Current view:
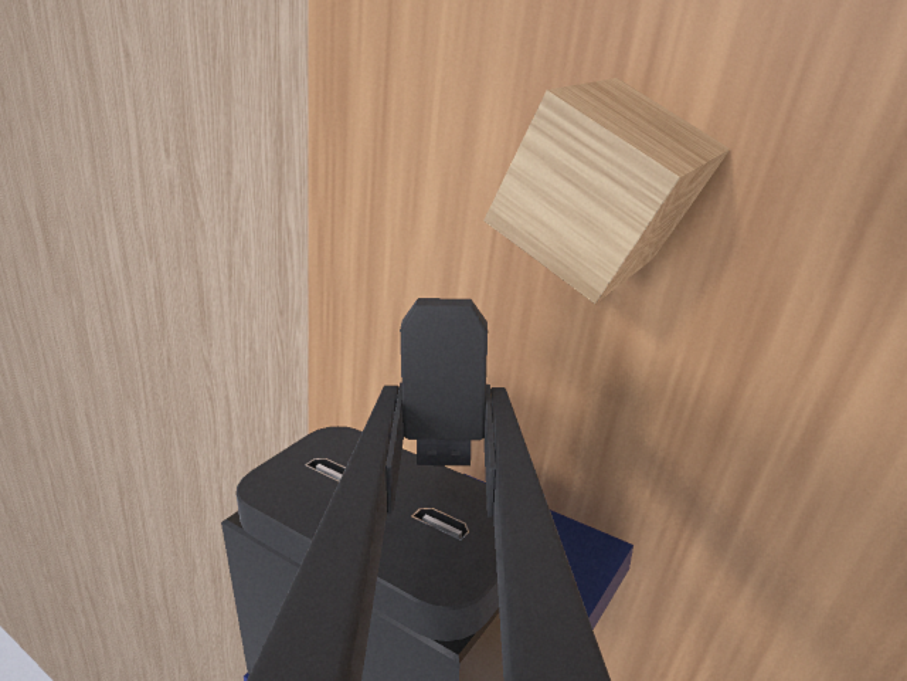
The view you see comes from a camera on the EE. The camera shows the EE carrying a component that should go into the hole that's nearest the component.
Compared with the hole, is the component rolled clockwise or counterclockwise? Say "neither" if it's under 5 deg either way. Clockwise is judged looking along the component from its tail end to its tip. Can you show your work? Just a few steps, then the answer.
Across its tip, its midline runs from [417, 460] to [470, 461]
Matched to the hole, that would run from [422, 452] to [466, 470]
So it's rolled about 33° counterclockwise
=> counterclockwise
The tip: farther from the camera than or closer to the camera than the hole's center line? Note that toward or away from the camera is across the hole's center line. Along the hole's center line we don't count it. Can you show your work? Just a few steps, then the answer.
Tip at [444, 461], hole at [442, 521]
Gap along the axis ≈ 10.4 mm
Pushed straight in, it lands at [443, 492]
Its miss has a component of 29.0 px farther from the camera
Scale that way ≈ 2.5 px/mm
Offset = 29.0 / 2.5 = 11.6 mm
=> farther
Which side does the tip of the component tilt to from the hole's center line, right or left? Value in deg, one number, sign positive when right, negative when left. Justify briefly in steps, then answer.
Tip at [444, 461]
30 mm back along its center line: [444, 359]
If it were straight, that would be at [445, 360]
The difference has a component of 1.3 px left
At about 4.1 px/mm, that's 1.3 / 4.1 = 0.3 mm
Its tail end leans asin(0.3 / 30) = 1° that way, so its tip points right
=> 1
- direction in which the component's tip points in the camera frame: [0.00, 0.90, 0.44]
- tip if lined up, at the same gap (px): [442, 489]
